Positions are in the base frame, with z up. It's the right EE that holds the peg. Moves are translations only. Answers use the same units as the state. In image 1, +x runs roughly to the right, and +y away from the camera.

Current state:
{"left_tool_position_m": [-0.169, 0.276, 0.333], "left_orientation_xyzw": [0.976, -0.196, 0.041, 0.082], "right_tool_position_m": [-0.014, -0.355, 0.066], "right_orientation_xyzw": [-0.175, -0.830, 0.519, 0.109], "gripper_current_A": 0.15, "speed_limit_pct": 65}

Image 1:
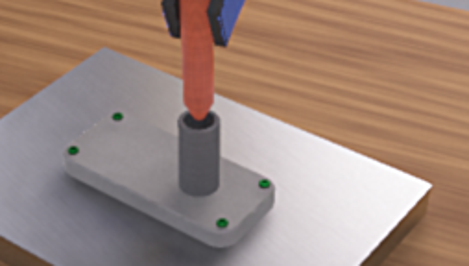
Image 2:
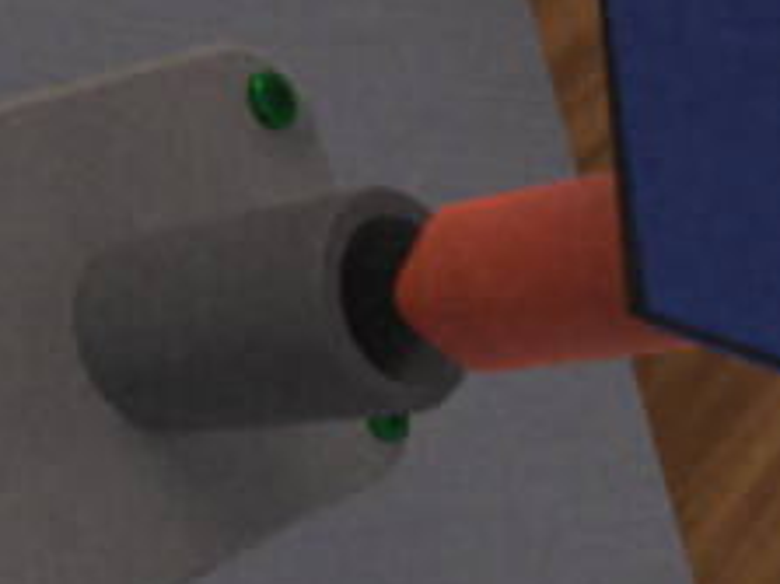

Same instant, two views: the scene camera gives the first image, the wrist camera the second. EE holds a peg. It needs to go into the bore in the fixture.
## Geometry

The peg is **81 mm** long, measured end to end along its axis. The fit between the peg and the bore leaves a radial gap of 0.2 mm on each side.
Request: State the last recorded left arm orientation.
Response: [0.976, -0.196, 0.041, 0.082]
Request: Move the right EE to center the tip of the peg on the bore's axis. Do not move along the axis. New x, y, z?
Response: [-0.014, -0.355, 0.066]
